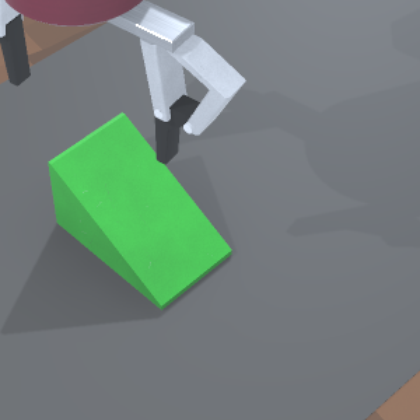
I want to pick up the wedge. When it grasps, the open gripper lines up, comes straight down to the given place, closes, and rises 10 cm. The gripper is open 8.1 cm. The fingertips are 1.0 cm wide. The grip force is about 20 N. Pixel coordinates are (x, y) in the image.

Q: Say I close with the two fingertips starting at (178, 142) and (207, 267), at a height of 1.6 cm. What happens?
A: It slips out of the fingers as they lift.
